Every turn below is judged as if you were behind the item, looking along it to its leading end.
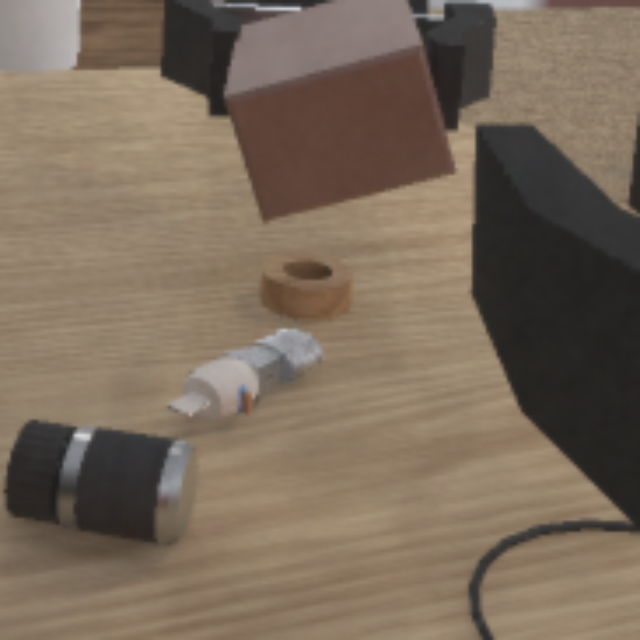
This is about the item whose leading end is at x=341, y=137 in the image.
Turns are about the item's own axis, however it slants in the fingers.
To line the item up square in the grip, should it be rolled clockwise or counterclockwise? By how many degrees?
Counterclockwise, 19°
